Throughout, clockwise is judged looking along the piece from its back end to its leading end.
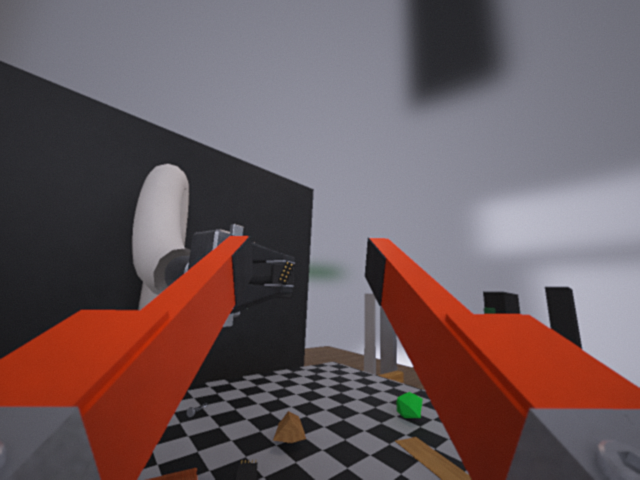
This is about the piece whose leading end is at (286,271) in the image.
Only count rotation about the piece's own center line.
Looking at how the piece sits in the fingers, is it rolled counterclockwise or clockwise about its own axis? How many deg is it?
19.4° counterclockwise
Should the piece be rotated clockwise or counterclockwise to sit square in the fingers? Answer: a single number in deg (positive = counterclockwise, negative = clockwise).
-19.4
